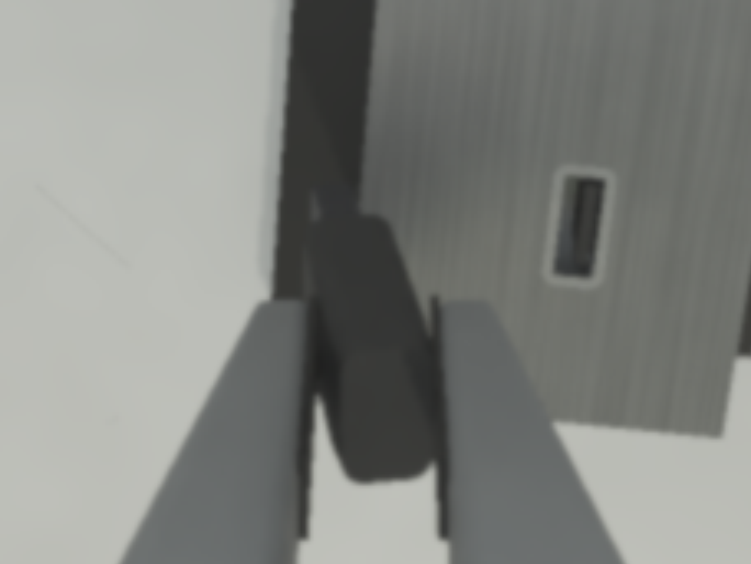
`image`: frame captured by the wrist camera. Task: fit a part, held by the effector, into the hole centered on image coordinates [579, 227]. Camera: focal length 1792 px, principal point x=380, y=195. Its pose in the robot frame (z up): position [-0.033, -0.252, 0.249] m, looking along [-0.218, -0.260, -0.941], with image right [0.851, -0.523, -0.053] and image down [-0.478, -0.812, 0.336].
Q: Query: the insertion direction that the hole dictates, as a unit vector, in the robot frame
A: [0.00, 0.00, -1.00]
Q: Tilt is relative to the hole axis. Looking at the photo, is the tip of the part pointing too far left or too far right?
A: It's pointing too far left.
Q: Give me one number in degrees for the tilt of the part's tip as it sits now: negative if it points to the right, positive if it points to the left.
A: +12°
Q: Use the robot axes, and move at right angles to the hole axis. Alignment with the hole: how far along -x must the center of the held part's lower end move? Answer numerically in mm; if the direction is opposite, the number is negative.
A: -23.6
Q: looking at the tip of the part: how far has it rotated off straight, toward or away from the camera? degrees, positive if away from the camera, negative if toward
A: -6°
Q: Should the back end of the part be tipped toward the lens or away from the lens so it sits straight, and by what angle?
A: Toward the lens, 6°
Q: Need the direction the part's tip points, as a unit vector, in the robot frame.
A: [-0.12, 0.20, -0.97]
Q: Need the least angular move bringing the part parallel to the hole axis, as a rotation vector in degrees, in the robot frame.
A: [-12, -7, 0]
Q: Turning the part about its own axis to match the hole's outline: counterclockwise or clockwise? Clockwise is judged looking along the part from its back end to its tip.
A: clockwise
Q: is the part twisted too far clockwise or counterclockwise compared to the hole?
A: counterclockwise
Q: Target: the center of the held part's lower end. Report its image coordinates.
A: x=331, y=230
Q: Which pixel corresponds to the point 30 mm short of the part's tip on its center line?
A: x=373, y=369
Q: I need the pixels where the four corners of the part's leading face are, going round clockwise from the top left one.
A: x=310, y=183, x=351, y=181, x=351, y=276, x=312, y=279
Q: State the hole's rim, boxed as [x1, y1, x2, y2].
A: [551, 174, 606, 279]
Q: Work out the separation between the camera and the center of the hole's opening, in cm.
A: 20.3 cm
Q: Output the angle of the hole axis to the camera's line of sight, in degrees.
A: 21°
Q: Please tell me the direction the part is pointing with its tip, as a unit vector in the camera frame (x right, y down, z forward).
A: [-0.16, -0.43, 0.89]
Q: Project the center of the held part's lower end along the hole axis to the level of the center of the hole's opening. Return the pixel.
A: x=333, y=221
